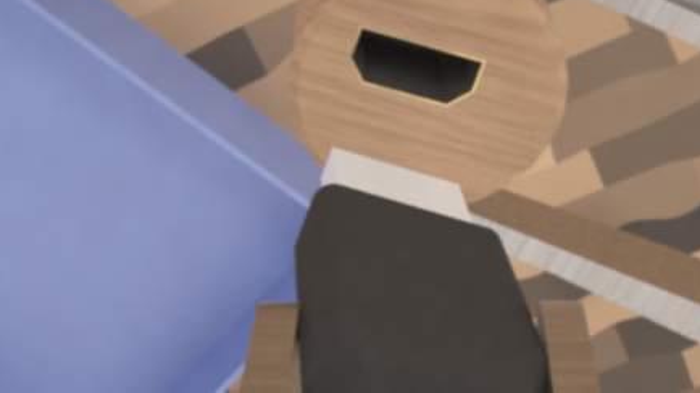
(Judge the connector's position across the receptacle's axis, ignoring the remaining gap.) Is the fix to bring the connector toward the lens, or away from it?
Toward the lens, 9.0 mm.
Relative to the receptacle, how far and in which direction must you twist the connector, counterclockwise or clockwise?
Twist it 3° counterclockwise.
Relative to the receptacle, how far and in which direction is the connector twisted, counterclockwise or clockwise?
It's twisted 3° clockwise.
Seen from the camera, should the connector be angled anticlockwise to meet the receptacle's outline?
Yes
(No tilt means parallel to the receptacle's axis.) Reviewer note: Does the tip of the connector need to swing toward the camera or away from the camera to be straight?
The tip needs to swing 7° toward the camera.
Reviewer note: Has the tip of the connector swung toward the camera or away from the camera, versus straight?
The tip has swung 7° away from the camera.
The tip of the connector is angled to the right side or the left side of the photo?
It is angled to the left side.
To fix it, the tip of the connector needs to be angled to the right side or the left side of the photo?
It needs to be angled to the right side.
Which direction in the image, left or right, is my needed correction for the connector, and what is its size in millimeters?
Right, 5.3 mm
